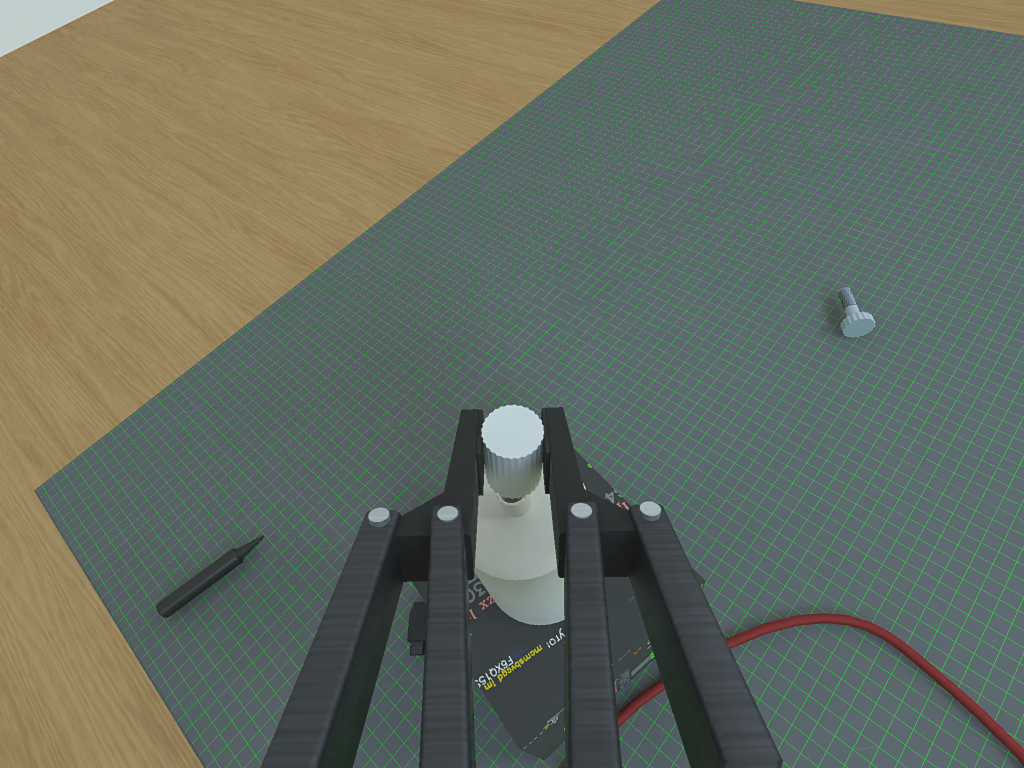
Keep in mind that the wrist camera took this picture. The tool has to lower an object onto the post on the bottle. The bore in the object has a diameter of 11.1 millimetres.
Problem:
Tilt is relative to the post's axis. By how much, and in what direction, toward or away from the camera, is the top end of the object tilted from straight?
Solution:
3° toward the camera
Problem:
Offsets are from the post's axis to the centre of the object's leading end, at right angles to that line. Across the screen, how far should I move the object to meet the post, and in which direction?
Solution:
2 mm to the left
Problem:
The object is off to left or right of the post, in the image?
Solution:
Right
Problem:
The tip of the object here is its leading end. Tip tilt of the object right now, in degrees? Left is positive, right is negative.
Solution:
+8°
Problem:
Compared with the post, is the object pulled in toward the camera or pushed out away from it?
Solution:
Pulled in
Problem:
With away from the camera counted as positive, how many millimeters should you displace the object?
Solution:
2 mm
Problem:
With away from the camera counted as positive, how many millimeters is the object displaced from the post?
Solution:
-2 mm
